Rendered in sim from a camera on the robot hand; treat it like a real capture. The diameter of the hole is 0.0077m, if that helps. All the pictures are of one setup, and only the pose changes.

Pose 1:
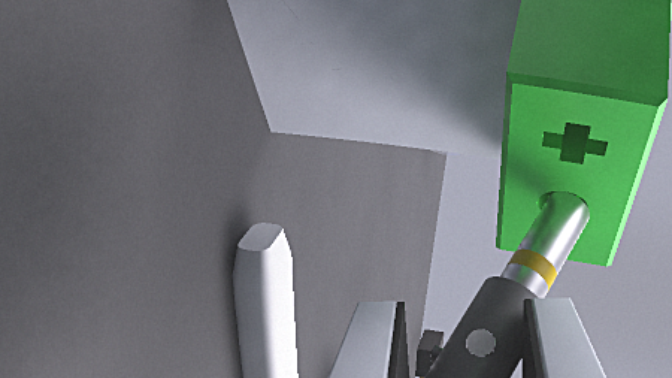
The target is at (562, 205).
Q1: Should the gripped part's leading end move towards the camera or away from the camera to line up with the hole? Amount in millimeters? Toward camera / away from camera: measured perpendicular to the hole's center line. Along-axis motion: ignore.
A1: away, 1.8 mm

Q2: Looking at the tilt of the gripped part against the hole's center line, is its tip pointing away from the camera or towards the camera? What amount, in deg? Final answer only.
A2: away, 4°

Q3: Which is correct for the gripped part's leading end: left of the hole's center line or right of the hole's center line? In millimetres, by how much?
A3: right, 1.1 mm

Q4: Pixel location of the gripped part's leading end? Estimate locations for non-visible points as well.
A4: (569, 206)

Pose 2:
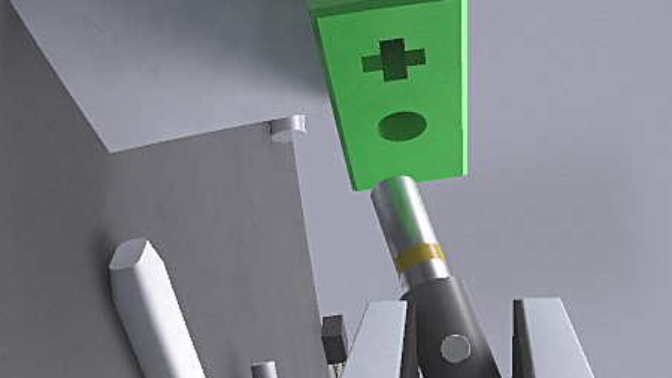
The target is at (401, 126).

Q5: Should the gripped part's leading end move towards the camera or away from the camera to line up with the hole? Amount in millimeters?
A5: 0.0 mm

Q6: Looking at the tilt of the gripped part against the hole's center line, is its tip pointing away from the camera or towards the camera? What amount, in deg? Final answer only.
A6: towards, 1°

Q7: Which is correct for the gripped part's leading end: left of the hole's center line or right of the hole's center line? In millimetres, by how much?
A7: left, 2.7 mm

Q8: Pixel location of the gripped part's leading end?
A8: (392, 188)

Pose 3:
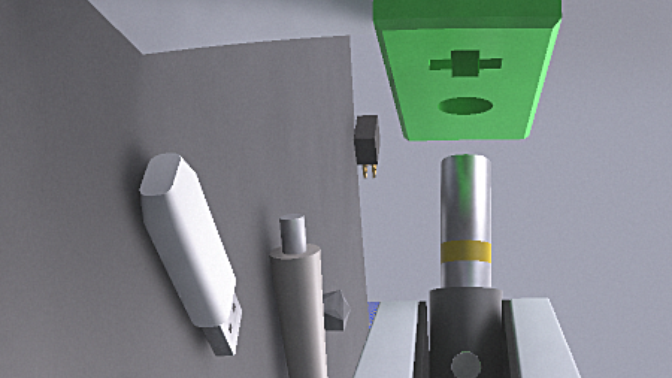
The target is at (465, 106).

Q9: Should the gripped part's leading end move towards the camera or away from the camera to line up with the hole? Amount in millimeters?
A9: 0.0 mm

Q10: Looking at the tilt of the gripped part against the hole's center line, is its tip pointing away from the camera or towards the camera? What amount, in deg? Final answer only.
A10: away, 1°

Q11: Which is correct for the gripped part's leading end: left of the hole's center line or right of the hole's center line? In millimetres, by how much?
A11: 0.0 mm

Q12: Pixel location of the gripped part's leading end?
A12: (465, 161)

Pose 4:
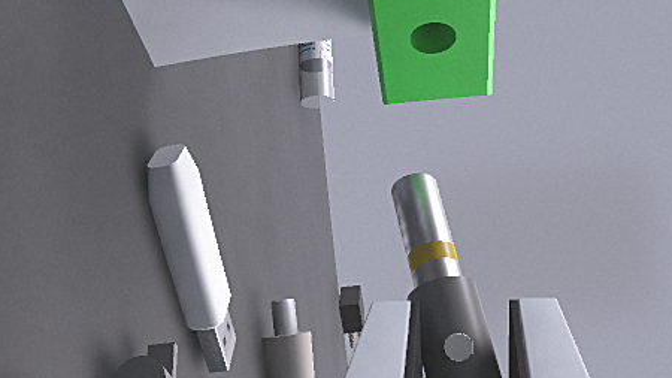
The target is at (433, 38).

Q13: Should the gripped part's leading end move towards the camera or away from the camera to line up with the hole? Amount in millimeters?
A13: towards, 0.9 mm

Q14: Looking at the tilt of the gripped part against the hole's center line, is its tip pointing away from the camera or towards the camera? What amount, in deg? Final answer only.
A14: 0°

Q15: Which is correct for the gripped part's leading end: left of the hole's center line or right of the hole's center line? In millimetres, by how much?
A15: left, 5.2 mm

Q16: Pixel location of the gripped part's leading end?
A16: (413, 185)

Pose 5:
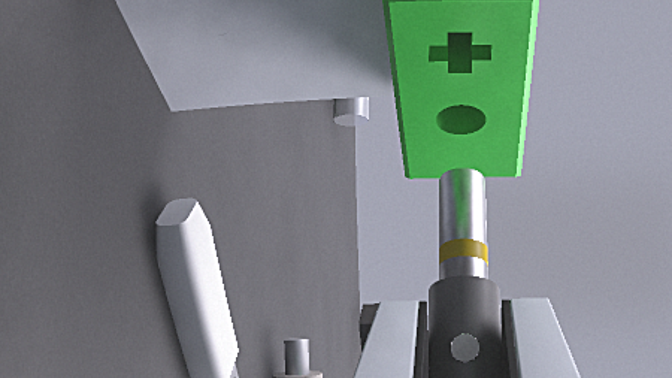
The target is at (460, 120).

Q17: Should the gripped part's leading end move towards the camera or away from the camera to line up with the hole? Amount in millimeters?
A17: 0.0 mm

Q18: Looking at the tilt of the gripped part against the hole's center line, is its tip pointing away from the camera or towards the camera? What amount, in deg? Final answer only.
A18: 0°

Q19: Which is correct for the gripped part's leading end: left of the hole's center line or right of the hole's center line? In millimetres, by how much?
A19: 0.0 mm

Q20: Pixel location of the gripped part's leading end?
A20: (461, 179)

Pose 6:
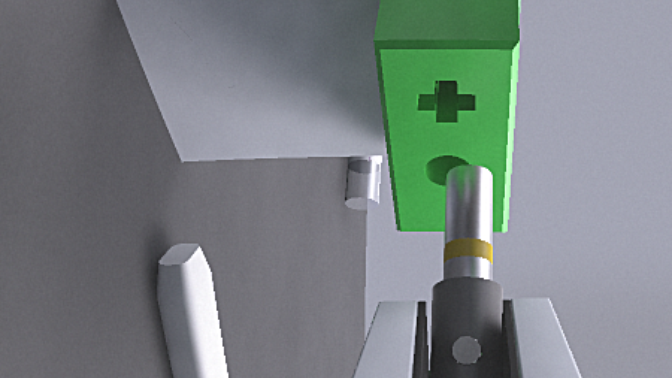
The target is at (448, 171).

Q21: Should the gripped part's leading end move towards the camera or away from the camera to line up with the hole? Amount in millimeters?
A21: away, 10.0 mm

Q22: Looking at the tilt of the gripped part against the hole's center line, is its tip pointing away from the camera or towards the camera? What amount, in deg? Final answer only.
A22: towards, 11°

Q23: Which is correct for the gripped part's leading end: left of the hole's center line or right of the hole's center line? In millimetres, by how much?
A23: right, 3.3 mm

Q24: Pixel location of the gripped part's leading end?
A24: (469, 175)

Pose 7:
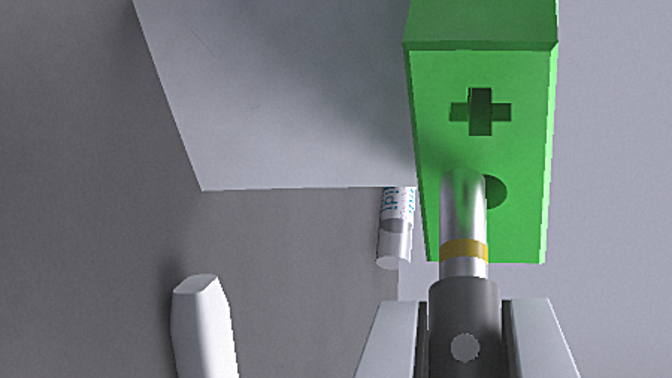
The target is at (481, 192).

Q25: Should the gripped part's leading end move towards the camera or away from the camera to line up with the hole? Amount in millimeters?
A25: away, 3.9 mm

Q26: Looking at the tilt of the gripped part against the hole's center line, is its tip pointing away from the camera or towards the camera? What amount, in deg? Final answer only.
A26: towards, 14°

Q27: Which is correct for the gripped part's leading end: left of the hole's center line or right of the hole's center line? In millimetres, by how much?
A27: left, 3.1 mm

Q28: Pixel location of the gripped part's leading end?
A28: (461, 179)

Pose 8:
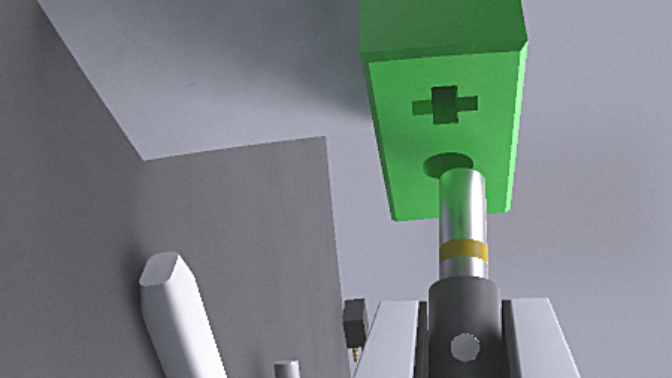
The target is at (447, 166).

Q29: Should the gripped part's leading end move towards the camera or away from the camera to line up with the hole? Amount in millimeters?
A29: away, 0.1 mm

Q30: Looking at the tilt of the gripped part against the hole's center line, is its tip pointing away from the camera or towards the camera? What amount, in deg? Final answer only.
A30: away, 3°

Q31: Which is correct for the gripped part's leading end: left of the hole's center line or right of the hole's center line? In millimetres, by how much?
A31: right, 1.9 mm

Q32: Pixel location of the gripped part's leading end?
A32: (461, 179)
